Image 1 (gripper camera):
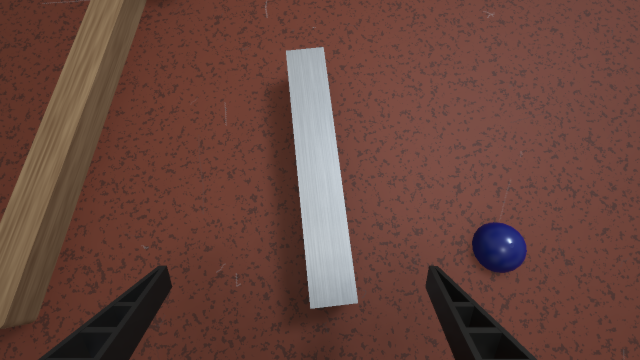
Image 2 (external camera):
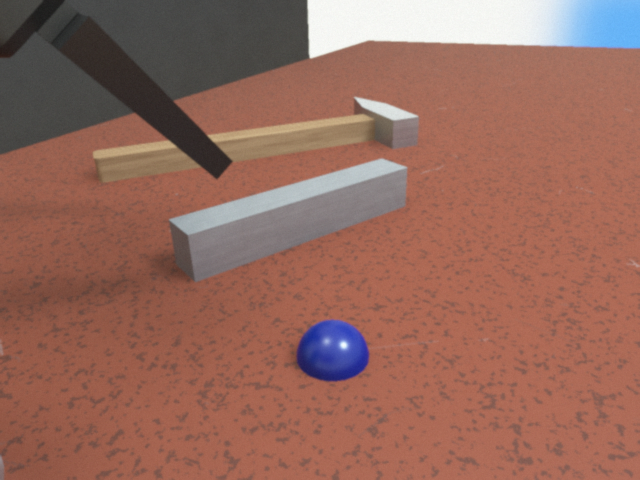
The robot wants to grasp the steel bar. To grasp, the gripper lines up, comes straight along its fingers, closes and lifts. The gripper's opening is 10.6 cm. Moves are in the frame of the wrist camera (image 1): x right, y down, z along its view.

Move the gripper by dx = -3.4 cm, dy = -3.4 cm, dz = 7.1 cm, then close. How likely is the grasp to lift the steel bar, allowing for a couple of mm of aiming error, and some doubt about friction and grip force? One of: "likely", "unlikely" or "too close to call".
unlikely

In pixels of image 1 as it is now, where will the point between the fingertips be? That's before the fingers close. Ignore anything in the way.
[252, 189]
